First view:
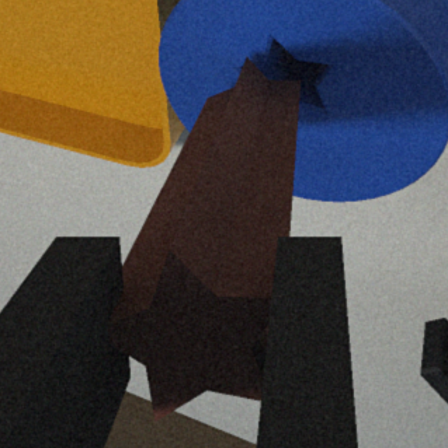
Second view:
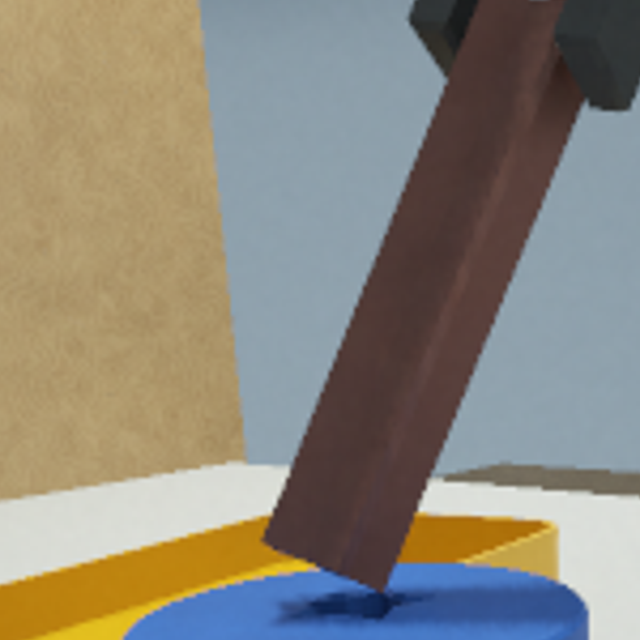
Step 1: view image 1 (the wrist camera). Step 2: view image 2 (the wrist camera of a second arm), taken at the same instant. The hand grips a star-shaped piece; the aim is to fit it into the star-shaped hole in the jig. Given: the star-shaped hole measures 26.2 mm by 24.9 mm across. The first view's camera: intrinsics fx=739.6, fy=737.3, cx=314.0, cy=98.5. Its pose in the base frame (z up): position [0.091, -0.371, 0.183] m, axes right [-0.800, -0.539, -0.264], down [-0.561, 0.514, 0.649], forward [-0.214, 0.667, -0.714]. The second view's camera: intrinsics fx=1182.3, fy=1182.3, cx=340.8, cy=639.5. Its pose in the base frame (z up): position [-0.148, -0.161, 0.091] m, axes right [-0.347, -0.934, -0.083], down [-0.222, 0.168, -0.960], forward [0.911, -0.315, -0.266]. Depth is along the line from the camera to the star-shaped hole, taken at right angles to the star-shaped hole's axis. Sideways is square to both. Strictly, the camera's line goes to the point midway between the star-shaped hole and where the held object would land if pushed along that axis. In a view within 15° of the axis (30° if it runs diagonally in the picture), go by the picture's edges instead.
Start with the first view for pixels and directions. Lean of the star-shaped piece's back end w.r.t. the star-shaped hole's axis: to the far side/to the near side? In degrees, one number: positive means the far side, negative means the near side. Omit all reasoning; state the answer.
-30
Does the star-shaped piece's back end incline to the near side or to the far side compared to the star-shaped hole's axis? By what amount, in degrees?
30° to the near side
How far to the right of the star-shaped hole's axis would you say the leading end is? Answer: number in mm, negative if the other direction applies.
-4
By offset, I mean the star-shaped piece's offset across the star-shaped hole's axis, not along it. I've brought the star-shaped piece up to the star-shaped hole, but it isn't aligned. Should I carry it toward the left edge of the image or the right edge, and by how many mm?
The right edge, 4 mm
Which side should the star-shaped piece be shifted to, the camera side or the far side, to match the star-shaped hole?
The camera side, 5 mm.
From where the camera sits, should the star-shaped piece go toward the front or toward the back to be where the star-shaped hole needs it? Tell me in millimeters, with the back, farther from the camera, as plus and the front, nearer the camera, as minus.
-5 mm
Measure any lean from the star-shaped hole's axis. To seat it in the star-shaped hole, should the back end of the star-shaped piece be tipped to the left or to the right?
left
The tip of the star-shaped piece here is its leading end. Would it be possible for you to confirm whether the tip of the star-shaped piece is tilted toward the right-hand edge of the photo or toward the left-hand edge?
It is tilted toward the left-hand edge.
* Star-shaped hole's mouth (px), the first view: (286, 80)
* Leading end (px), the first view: (257, 103)
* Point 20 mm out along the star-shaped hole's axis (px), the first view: (263, 130)
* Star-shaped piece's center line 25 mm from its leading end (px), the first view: (249, 133)
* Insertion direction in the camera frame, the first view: [0.26, -0.65, 0.71]
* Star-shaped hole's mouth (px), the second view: (357, 602)
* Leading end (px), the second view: (317, 566)
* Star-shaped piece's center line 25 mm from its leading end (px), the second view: (367, 442)
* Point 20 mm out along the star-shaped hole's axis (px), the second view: (348, 497)
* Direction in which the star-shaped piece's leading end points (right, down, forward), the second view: [-0.38, 0.93, 0.03]
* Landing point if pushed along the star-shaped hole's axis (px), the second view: (321, 604)
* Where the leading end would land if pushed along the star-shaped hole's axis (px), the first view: (265, 86)
